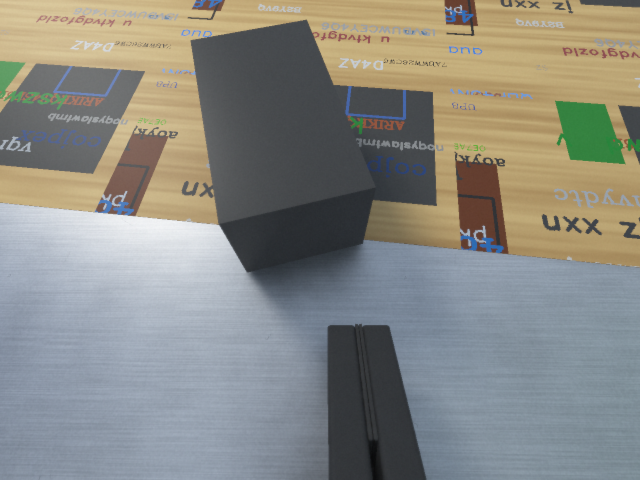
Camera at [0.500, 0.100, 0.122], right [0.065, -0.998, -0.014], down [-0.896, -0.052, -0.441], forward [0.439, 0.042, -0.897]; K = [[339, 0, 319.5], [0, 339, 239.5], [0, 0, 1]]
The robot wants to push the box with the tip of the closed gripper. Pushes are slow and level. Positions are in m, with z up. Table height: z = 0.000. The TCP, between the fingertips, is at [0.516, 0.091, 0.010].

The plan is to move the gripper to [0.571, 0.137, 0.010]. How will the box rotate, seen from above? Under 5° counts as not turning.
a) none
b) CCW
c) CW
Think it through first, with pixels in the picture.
The push goes from [356, 352] to [241, 199].
In the picture, it goes mostly up.
The center of mass is at [277, 143]. Projected to the push's height, it's at [280, 159].
The push's line passes left of the center of mass.
Pushing up, left of the center of mass, turns it clockwise.
Answer: c

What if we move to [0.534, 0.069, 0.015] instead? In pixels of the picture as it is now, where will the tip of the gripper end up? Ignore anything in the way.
[425, 296]
